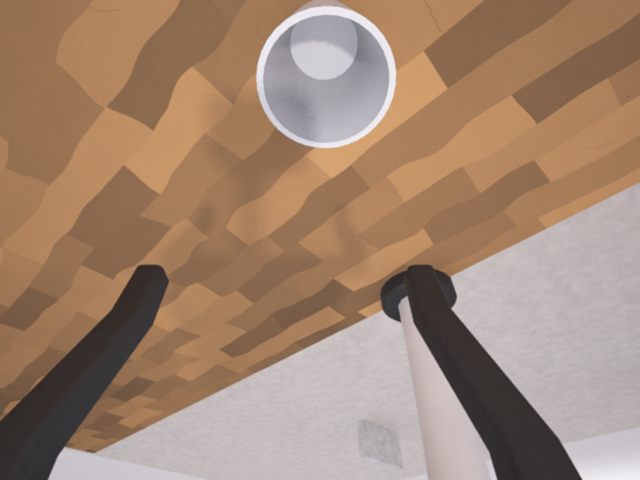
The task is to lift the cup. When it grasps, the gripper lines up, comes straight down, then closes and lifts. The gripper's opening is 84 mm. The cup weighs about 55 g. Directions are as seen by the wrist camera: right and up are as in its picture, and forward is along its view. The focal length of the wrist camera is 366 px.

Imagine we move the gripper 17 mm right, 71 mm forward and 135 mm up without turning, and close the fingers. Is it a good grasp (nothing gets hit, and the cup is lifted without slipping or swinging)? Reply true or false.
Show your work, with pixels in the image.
Open fingertips: [251, 15] and [405, 16]
Their height above the table: 53 mm
Way in: clear.
The fingers overlap it by 23 mm from their tips.
They meet a corner or a slope.
That's too steep for friction to hold.
Answer: false

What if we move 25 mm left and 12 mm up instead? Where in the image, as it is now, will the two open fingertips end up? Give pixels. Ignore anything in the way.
[93, 241] and [333, 241]

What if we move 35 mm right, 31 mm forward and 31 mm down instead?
[276, 339] and [468, 339]

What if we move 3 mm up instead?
[166, 265] and [405, 265]

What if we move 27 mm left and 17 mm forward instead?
[114, 270] and [326, 270]

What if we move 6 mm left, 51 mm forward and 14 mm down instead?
[198, 294] and [369, 294]

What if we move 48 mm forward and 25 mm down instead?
[208, 317] and [382, 317]

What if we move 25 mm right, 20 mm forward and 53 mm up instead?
[247, 139] and [455, 140]
